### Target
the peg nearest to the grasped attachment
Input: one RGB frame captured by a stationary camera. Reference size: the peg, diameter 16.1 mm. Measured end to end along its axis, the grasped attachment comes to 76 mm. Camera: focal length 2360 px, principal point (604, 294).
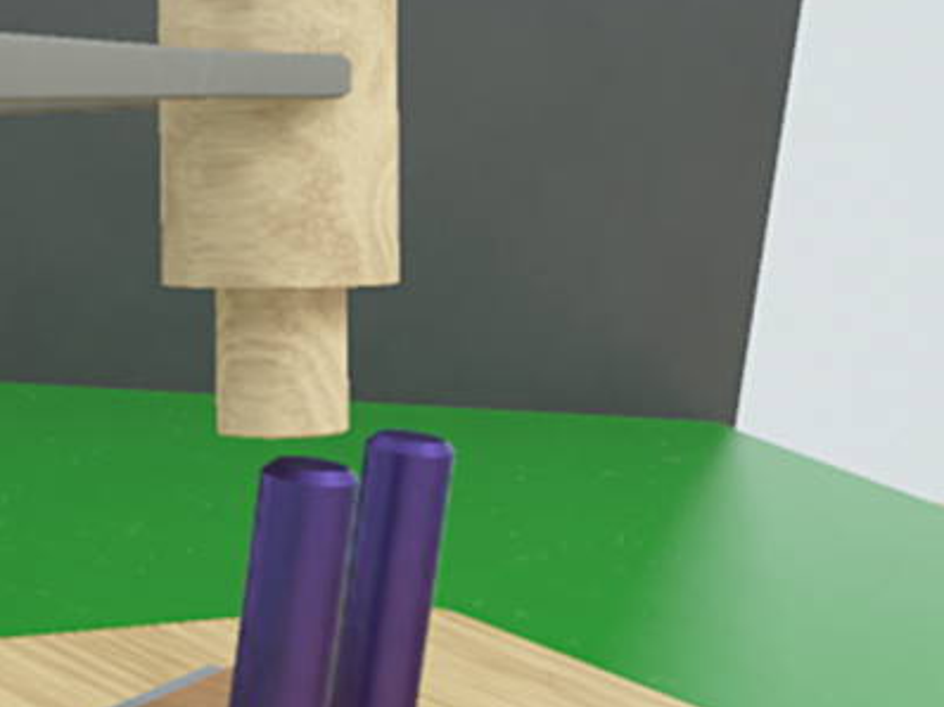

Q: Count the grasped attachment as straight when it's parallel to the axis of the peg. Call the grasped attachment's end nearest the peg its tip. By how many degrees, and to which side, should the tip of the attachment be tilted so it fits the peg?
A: 8.4° to the left
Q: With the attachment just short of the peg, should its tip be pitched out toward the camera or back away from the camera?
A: Back away from the camera
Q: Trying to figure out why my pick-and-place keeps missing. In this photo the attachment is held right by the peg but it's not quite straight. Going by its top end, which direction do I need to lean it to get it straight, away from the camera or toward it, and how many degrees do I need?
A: Toward the camera, 4.1°
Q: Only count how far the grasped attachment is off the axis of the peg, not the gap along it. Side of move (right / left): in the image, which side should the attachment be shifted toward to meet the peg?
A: Right
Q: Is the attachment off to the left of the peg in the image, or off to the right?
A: It's off to the left.
